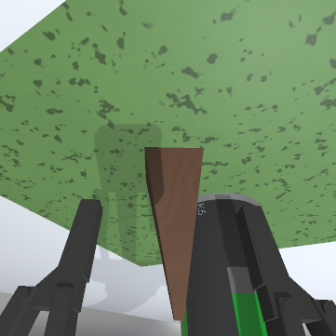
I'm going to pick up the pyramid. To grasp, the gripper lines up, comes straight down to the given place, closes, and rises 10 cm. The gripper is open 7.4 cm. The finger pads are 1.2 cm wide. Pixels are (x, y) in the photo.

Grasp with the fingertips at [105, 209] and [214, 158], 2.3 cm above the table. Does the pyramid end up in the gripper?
No
